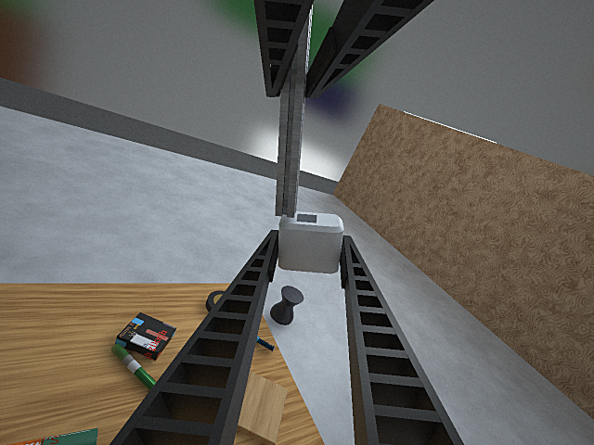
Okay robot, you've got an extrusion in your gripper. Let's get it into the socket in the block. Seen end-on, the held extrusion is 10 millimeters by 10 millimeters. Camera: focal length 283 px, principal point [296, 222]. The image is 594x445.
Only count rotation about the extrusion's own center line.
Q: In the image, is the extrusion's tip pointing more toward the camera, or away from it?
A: away
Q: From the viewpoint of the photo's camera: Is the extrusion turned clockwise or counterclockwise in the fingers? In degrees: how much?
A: clockwise, 22.3°
